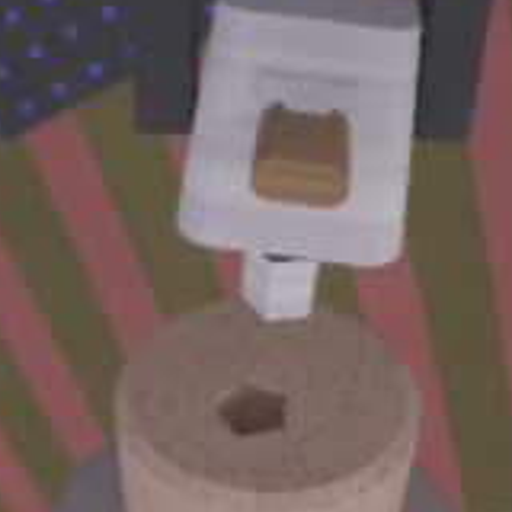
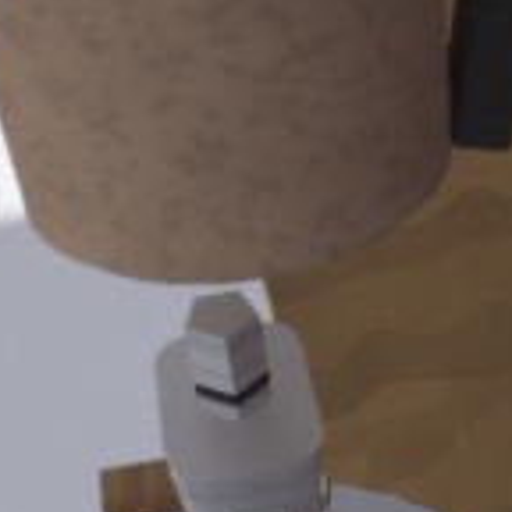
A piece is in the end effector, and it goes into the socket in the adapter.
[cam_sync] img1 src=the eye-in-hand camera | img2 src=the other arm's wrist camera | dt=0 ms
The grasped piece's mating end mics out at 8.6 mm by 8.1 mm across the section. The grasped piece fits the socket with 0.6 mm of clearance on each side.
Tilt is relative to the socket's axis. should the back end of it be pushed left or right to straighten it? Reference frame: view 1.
left
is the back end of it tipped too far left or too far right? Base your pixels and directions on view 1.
right
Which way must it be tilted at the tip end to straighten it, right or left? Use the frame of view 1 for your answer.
right
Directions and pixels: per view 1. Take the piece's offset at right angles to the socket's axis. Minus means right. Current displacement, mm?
-3 mm
